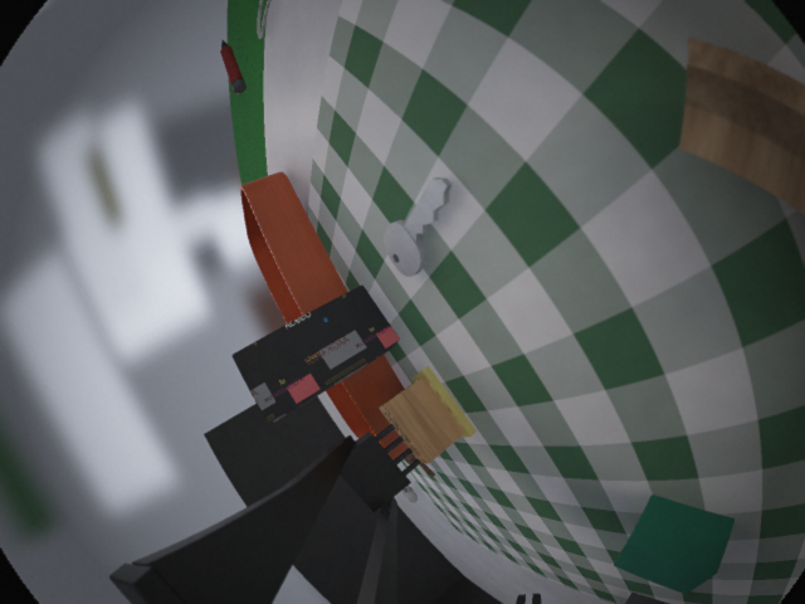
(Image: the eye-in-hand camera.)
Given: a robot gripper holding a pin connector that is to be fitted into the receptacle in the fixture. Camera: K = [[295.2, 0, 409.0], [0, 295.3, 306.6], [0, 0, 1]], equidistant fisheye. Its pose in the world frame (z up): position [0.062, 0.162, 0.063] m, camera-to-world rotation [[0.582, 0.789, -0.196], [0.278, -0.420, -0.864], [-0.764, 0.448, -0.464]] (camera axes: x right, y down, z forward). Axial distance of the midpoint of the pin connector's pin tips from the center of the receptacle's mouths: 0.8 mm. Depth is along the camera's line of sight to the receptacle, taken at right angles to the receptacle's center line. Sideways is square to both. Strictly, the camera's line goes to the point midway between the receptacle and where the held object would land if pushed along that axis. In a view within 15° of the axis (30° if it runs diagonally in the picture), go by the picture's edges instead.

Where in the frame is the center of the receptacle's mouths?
[402, 435]

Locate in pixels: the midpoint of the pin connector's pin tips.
[406, 444]

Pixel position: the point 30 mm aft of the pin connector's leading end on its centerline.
[360, 480]

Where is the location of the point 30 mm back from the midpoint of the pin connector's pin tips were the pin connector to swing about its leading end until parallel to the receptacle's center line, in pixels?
[358, 478]

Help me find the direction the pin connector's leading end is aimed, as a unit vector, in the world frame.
[-0.04, 0.03, -1.00]

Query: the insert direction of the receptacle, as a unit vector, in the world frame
[0.00, 0.00, -1.00]

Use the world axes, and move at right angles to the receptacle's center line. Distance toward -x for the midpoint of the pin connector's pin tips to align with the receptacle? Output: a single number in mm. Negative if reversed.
4.8

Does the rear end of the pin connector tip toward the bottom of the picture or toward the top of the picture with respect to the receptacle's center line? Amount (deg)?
down, 2 degrees

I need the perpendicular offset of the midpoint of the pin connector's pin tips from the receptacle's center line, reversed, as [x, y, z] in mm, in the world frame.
[-4.8, -0.2, 0.0]

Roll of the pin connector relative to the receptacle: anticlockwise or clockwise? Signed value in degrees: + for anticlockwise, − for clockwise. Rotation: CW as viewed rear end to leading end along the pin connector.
-12
